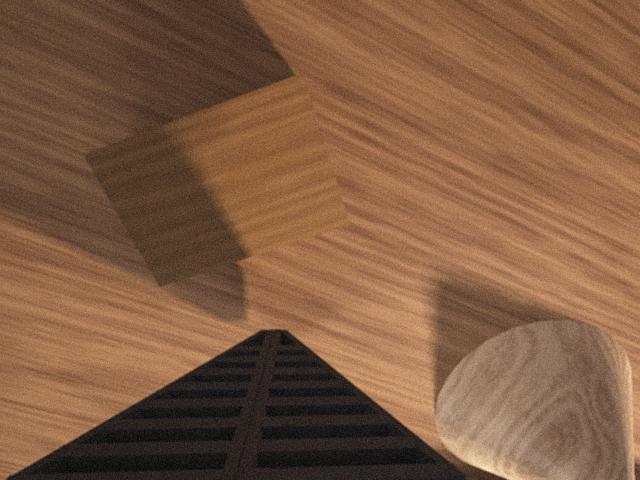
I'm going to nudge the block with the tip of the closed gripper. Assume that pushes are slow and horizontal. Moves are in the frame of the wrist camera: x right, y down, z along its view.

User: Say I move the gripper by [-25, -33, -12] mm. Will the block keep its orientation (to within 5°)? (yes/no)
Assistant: no
